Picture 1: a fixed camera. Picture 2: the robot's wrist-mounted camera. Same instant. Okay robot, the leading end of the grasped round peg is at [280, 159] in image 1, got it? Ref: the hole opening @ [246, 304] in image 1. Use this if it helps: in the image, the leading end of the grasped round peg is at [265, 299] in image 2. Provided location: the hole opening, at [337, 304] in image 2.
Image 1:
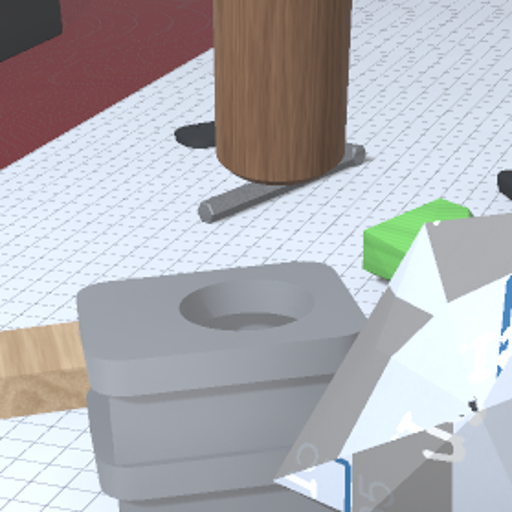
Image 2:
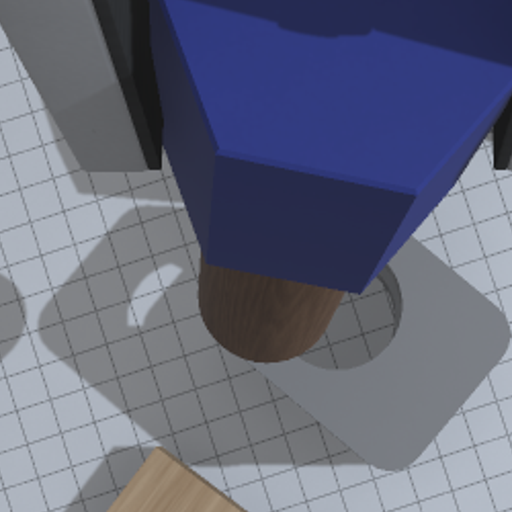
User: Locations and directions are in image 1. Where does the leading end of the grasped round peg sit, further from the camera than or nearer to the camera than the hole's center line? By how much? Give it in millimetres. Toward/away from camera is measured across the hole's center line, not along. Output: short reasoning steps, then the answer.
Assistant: Tip at [280, 159], hole at [246, 304]
Gap along the axis ≈ 27.5 mm
Pushed straight in, it lands at [282, 281]
Its miss has a component of 20.8 px further from the camera
Scale that way ≈ 1.67 px/mm
Offset = 20.8 / 1.67 = 12.5 mm
Answer: Further, 12.5 mm
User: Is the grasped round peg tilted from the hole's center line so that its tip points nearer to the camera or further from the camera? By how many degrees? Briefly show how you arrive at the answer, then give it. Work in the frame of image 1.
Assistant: If it were straight, the grasped round peg would be seen about 74° from end-on
It's seen about 63° from end-on
Its rear end leans 74 - 63 = 11° nearer to the camera, so its tip points further from the camera
Answer: Further, 11°
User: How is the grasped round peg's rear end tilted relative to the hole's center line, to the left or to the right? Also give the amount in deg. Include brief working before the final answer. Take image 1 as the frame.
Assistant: Tip at [280, 159]
20 mm back along its center line: [281, 68]
If it were straight, that would be at [277, 62]
The difference has a component of 3.1 px to the right
At about 4.89 px/mm, that's 3.1 / 4.89 = 0.6 mm
Its rear end leans asin(0.6 / 20) = 2° that way, so its tip points to the left
Answer: Right, 2°
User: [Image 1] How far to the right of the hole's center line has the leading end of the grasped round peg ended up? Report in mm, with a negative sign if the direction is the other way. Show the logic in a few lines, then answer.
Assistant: Tip at [280, 159], hole at [246, 304]
Gap along the axis ≈ 27.5 mm
Pushed straight in, it lands at [282, 281]
Its miss has a component of 36.7 px to the right
Scale that way ≈ 4.55 px/mm
Offset = 36.7 / 4.55 = 8.1 mm
Answer: 8.1
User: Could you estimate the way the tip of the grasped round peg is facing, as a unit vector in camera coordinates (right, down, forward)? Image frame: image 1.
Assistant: [0.04, 0.73, 0.68]
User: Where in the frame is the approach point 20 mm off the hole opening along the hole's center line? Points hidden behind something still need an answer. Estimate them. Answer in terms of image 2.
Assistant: [337, 294]
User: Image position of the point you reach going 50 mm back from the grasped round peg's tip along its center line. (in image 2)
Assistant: [287, 219]
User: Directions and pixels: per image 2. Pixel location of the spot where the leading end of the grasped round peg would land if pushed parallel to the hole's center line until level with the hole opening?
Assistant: [271, 312]
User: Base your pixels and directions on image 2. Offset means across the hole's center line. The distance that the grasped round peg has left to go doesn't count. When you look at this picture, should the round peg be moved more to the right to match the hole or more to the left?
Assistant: right
